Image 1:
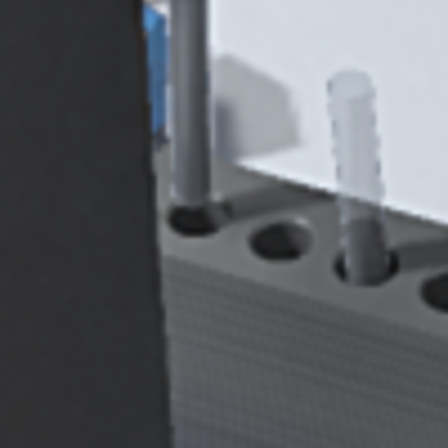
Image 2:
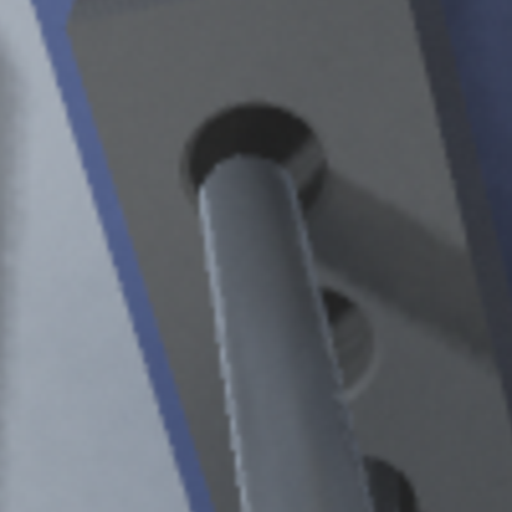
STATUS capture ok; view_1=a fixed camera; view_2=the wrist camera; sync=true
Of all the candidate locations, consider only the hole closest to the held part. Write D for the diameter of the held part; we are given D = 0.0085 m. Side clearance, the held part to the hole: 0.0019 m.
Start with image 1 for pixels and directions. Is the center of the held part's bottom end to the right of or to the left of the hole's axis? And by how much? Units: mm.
left, 0.9 mm

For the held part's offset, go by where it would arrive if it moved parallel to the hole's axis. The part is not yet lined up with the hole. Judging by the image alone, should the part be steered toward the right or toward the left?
Toward the right

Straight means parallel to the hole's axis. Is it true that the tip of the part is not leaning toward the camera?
No

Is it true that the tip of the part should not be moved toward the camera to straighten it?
Yes
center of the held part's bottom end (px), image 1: (192, 196)
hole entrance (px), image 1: (199, 214)
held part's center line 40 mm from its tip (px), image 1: (189, 24)
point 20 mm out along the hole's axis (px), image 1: (188, 137)
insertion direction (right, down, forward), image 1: [0.04, 0.75, 0.66]
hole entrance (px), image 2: (258, 171)
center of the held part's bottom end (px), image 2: (246, 194)
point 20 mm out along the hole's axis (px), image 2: (248, 287)
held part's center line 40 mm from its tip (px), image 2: (300, 472)
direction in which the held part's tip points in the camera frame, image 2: [-0.13, -0.35, 0.93]
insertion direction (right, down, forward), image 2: [0.00, -0.35, 0.94]
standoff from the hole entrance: 5.1 mm
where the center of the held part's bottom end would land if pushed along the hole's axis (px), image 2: (249, 166)
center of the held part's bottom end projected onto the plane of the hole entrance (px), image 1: (194, 216)

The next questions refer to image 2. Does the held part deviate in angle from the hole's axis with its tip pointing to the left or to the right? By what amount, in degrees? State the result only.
left, 7.6 degrees
